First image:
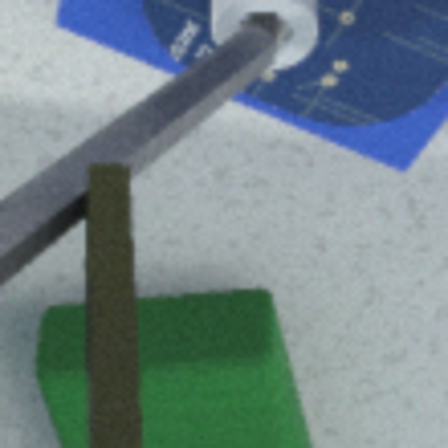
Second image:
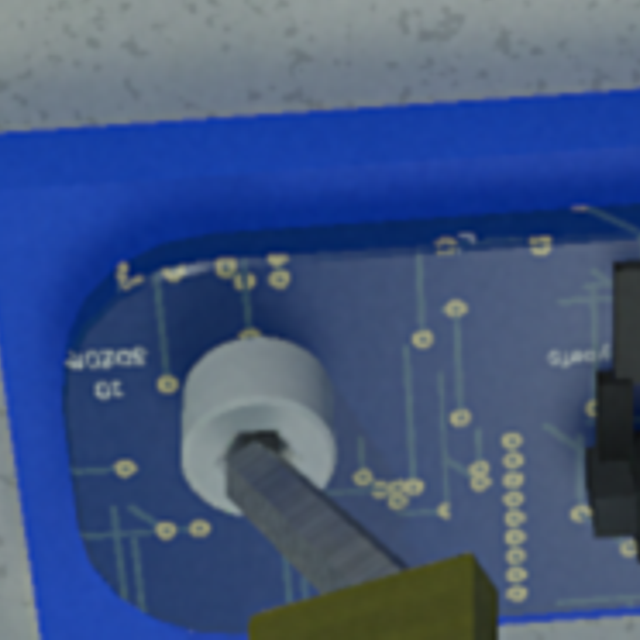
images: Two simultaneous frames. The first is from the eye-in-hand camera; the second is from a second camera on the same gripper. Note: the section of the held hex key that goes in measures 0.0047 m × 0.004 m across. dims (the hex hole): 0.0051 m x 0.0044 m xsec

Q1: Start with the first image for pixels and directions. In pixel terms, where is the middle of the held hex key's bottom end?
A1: [257, 46]

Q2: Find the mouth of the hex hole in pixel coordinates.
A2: [264, 32]

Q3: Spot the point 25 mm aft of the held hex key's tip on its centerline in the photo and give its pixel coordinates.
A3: [170, 113]

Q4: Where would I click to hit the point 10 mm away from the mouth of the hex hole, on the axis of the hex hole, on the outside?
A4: [265, 102]

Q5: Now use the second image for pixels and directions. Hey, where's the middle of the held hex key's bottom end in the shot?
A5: [253, 474]

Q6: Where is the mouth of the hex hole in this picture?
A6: [259, 460]

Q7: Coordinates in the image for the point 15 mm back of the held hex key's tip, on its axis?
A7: [305, 524]

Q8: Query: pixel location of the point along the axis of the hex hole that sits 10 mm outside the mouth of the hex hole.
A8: [260, 565]

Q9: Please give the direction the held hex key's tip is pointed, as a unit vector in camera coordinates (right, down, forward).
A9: [-0.26, 0.06, 0.96]

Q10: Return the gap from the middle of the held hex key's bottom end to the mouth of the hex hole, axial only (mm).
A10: 2.1 mm

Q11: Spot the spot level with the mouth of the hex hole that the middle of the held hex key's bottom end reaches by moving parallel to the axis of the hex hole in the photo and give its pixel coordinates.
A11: [253, 454]

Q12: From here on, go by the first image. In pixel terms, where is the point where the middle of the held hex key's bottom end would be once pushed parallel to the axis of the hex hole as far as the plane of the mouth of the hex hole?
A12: [257, 33]

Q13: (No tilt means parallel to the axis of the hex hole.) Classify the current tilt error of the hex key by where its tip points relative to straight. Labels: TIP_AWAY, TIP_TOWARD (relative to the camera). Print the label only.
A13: TIP_AWAY

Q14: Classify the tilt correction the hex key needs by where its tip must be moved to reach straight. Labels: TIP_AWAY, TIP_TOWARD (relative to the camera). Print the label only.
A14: TIP_TOWARD

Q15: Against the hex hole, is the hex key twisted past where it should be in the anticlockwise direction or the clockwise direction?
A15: anticlockwise

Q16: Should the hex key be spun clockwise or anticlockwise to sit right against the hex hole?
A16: clockwise

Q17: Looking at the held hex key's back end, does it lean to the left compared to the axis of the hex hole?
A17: yes

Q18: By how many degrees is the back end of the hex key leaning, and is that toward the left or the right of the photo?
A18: 17°, toward the left.

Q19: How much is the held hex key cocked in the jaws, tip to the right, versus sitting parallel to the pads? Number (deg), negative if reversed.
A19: 25

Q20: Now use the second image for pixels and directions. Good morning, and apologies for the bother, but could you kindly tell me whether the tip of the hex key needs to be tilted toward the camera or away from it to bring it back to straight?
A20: Toward
